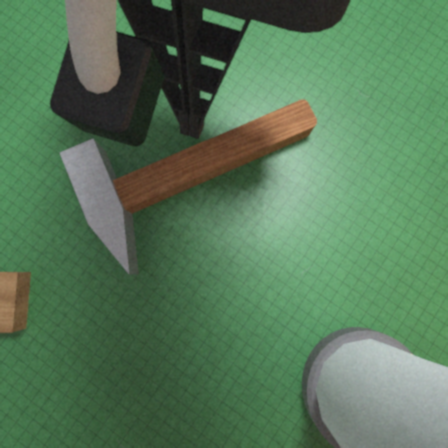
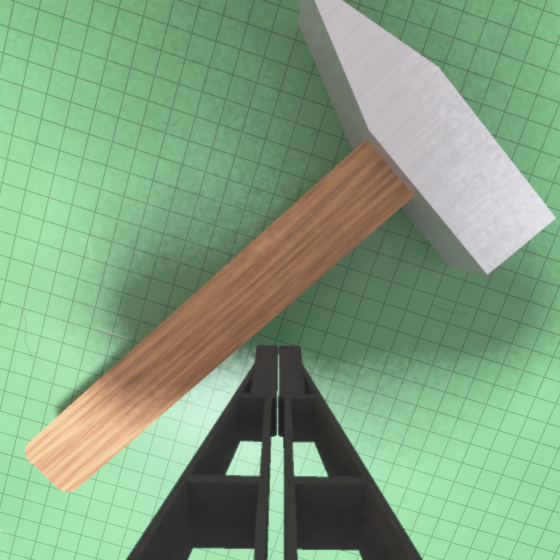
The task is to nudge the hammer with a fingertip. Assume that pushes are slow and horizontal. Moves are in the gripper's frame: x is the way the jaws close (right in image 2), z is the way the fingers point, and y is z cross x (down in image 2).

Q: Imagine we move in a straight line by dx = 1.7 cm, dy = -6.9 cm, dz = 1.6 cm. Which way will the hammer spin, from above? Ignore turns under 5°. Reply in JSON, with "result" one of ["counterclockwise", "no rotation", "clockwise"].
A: {"result": "clockwise"}

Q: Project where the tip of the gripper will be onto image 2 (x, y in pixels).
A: [330, 165]

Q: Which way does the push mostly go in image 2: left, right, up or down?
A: up

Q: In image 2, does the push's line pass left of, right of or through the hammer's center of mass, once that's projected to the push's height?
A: Left of it

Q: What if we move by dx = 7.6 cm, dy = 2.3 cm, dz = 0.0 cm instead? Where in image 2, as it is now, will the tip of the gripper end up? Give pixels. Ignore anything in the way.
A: [470, 416]

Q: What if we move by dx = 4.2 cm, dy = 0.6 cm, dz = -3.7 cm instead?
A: [425, 455]

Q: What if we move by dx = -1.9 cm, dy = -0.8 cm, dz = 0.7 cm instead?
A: [227, 335]
